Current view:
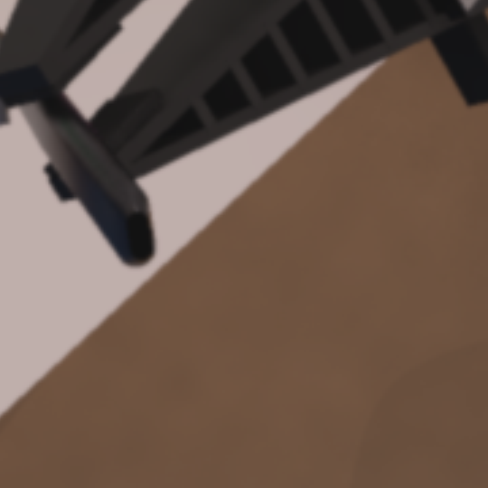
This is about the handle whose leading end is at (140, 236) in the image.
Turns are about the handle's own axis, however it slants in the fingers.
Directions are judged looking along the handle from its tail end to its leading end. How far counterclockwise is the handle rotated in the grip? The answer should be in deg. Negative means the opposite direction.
+21
